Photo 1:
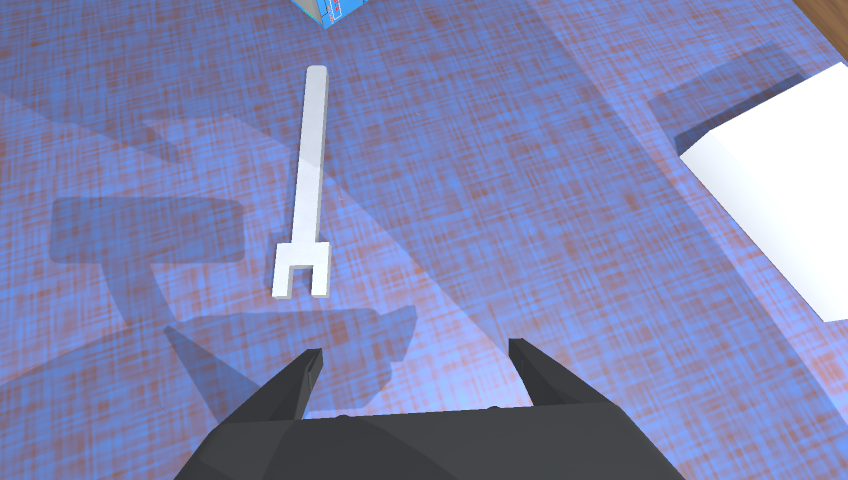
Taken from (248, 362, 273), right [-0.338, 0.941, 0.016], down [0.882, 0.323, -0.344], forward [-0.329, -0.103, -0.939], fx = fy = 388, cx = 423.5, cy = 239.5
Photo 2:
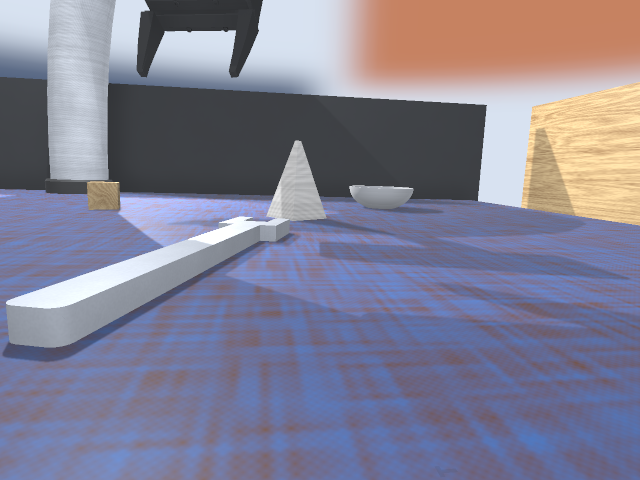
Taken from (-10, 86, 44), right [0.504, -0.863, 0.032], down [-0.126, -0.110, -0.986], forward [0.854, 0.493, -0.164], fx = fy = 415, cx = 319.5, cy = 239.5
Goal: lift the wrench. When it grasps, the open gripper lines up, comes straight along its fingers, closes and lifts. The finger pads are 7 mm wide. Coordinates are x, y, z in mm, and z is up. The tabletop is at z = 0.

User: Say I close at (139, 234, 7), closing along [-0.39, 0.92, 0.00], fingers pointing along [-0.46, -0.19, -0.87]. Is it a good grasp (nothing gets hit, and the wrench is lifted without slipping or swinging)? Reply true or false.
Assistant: true
